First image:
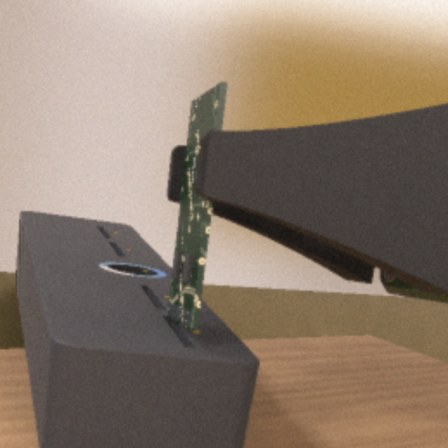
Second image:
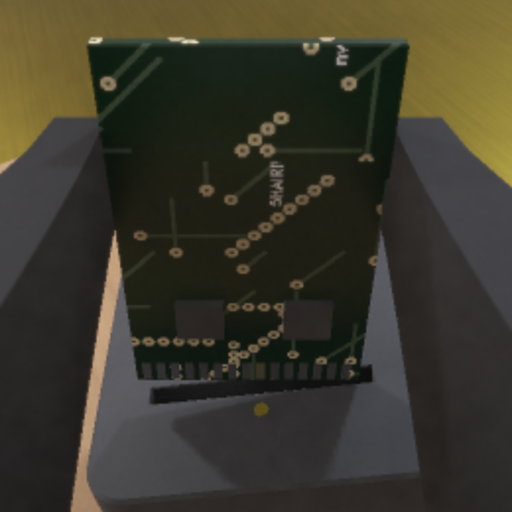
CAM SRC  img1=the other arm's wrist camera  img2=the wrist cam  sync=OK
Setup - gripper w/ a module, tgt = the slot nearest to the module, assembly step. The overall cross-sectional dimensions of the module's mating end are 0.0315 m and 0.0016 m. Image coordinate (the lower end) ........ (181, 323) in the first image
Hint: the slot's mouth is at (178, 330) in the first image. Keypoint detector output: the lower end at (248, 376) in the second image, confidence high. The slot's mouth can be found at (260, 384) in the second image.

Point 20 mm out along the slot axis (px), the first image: (191, 248)
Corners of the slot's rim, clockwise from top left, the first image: (162, 315), (172, 316), (197, 348), (185, 347)
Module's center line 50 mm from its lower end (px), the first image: (207, 101)
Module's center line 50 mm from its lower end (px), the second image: (248, 59)
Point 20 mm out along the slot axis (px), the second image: (240, 288)
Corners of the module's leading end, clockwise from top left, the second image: (139, 371), (356, 371), (358, 380), (137, 380)
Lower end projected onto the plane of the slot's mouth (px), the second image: (250, 386)
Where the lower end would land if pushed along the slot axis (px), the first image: (180, 332)

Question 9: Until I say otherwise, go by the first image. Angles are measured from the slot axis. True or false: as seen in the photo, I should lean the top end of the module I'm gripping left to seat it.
False

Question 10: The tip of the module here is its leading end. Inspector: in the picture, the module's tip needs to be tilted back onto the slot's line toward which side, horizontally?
Left

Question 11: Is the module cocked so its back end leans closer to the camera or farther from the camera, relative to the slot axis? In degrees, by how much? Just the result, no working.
Farther, 8°

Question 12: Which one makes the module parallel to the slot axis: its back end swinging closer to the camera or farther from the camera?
Closer

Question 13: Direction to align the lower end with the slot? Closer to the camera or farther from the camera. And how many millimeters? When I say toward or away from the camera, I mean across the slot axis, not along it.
Farther, 1 mm

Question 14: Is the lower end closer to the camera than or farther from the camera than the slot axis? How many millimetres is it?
Closer, 1 mm

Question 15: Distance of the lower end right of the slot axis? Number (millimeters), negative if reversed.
0
